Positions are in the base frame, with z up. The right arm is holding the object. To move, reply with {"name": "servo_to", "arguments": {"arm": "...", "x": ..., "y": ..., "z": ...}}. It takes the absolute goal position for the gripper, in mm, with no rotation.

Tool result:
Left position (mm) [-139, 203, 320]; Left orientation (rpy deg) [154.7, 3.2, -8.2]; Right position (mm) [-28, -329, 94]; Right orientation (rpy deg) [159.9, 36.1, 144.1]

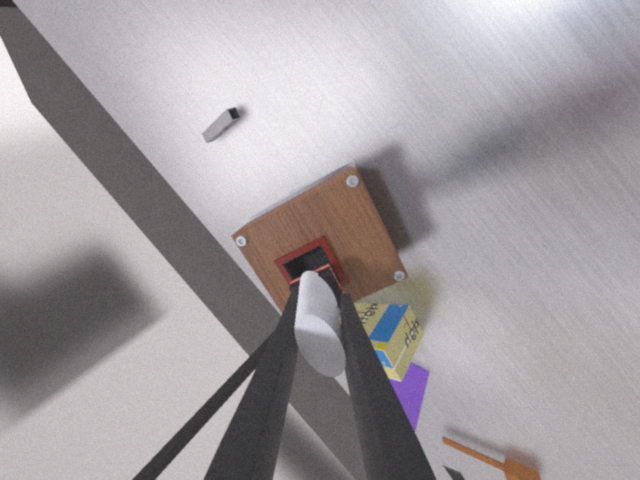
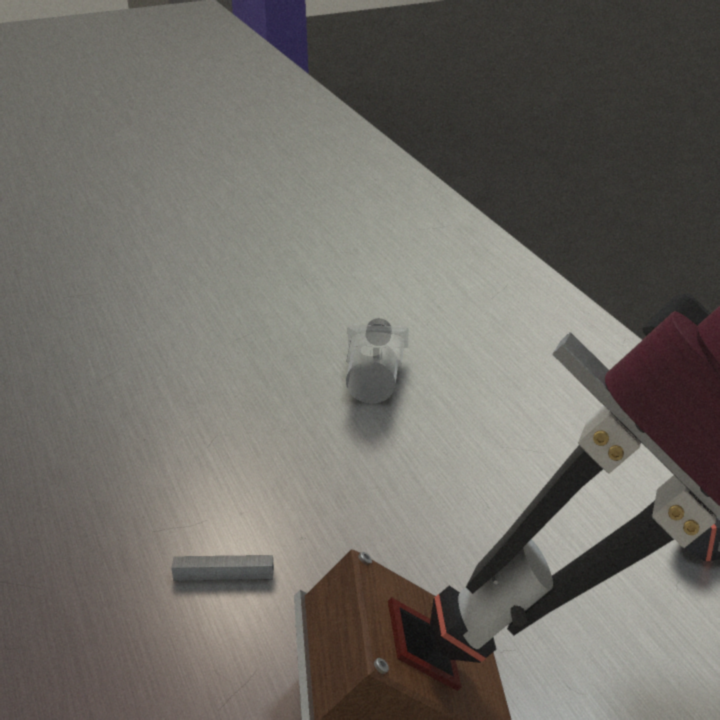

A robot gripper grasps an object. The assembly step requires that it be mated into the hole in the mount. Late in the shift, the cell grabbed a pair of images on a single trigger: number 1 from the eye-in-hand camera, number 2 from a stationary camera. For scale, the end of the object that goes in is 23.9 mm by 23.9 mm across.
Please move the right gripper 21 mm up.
{"name": "servo_to", "arguments": {"arm": "right", "x": -28, "y": -329, "z": 115}}
